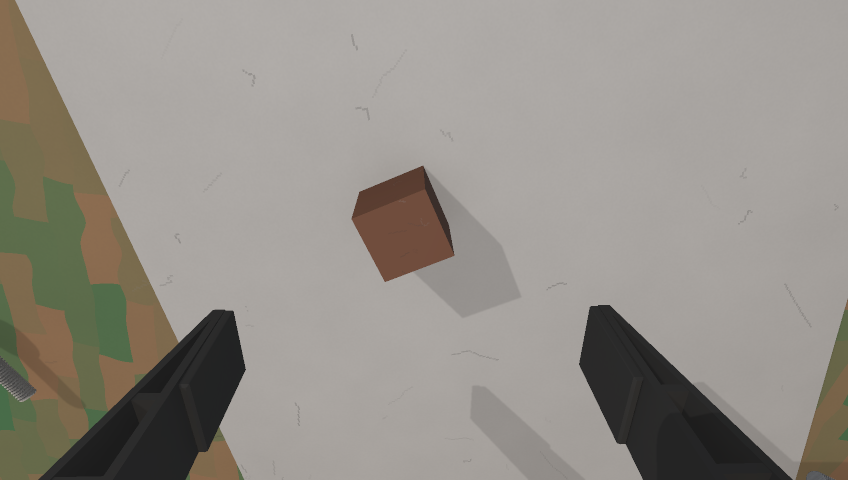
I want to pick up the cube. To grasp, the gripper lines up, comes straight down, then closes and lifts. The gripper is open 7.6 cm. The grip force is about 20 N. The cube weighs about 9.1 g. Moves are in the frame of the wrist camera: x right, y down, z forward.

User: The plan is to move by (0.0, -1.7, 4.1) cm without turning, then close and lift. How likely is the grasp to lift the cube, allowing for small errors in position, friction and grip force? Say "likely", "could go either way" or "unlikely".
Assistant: could go either way
